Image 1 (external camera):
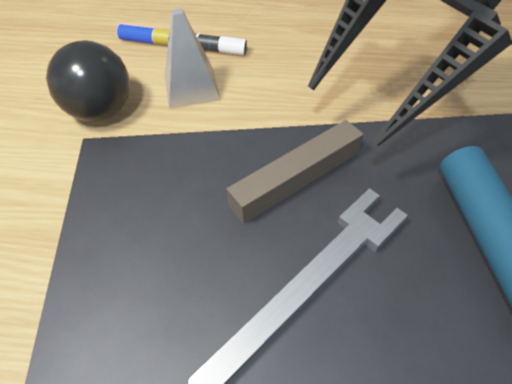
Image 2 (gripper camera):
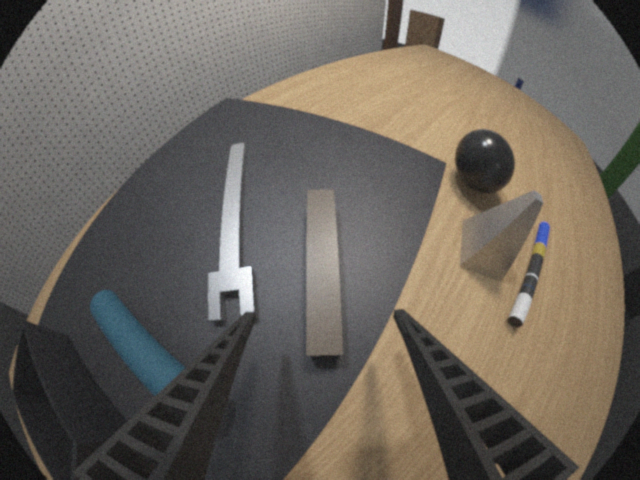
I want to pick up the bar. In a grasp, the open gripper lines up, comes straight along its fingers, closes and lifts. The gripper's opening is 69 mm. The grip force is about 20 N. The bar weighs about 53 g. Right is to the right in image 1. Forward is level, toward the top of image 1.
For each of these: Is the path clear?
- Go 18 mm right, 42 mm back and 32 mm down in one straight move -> No
